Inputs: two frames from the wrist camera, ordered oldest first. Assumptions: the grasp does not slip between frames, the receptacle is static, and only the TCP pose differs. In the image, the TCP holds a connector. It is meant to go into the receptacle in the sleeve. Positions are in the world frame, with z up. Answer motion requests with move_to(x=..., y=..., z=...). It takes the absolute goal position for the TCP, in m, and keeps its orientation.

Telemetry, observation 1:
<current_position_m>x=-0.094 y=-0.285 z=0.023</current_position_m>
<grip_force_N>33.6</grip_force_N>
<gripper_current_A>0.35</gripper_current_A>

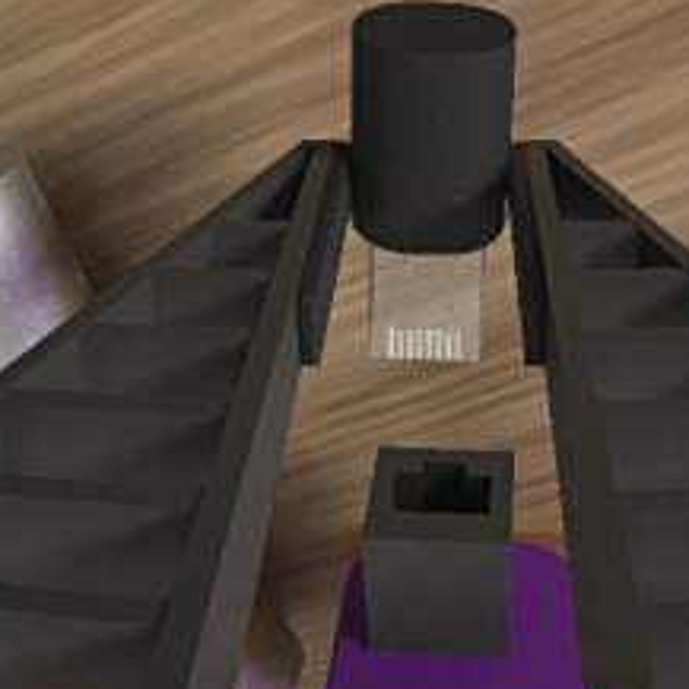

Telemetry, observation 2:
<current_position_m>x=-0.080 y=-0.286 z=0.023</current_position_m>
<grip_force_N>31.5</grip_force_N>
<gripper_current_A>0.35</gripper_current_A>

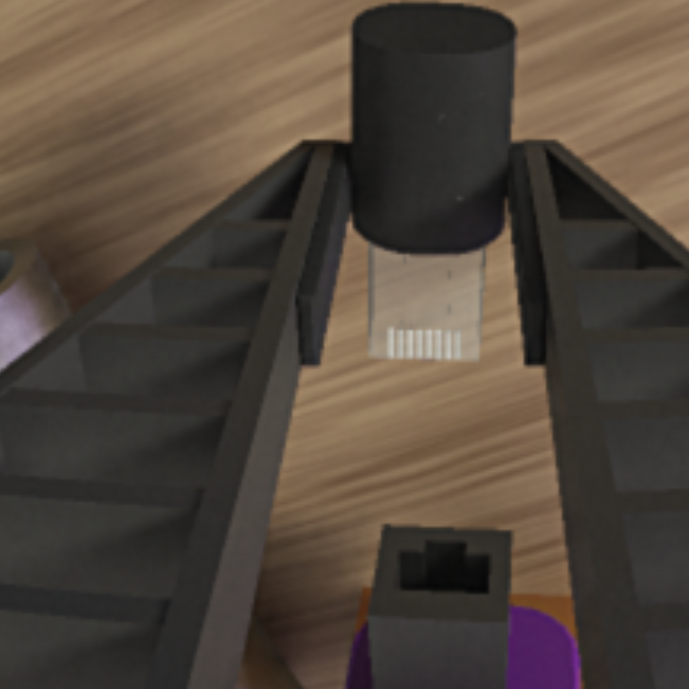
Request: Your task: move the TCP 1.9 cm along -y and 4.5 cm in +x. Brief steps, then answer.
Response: Now at x=-0.080 y=-0.286 z=0.023
Move by x=0.045 y=-0.019 z=0.000
x: -0.080 + 0.045 = -0.035
y: -0.286 - 0.019 = -0.305
z: 0.023 + 0.000 = 0.023
Final answer: move_to(x=-0.035, y=-0.305, z=0.023)
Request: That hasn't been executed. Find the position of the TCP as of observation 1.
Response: x=-0.094 y=-0.285 z=0.023
